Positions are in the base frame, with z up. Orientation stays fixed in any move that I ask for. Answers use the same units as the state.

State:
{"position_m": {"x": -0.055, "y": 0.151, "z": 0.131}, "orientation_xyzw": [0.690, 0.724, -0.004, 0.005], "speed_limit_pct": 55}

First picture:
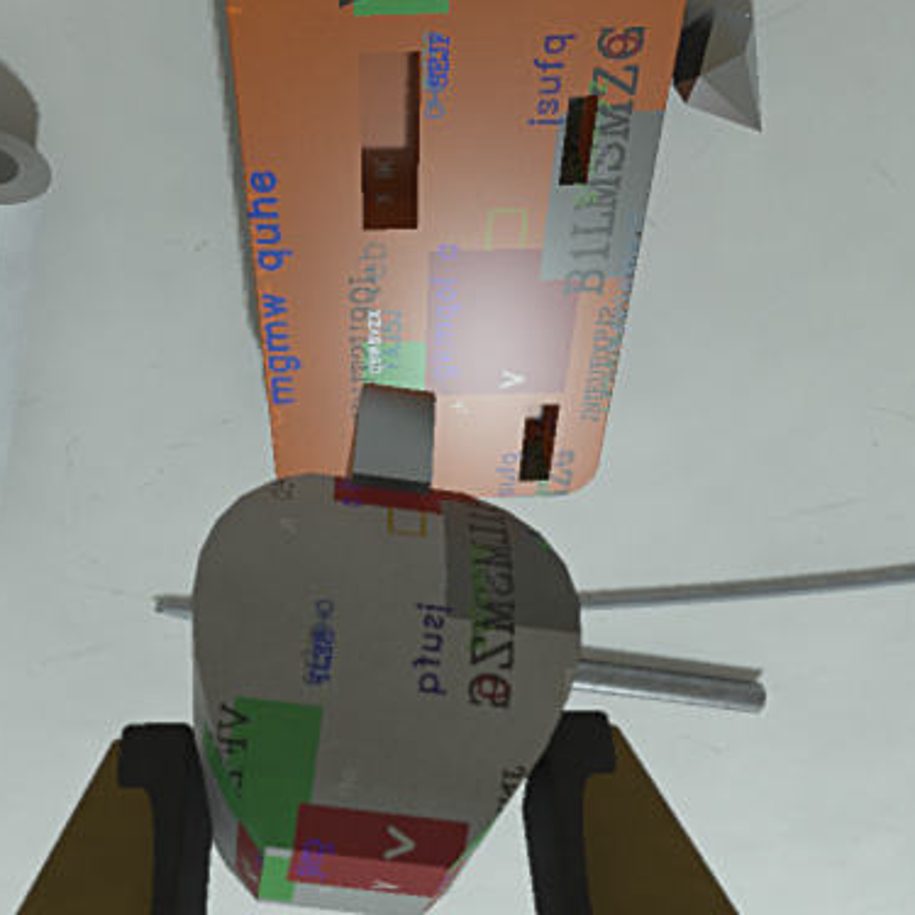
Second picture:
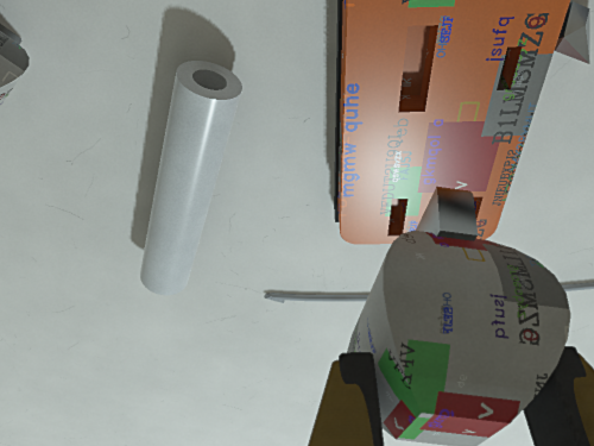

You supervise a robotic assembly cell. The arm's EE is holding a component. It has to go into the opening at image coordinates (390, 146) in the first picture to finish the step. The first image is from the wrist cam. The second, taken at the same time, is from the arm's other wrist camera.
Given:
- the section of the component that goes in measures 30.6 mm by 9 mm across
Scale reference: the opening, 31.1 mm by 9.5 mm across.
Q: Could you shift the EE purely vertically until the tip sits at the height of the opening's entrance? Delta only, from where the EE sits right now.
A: {"x": 0.000, "y": 0.000, "z": -0.062}
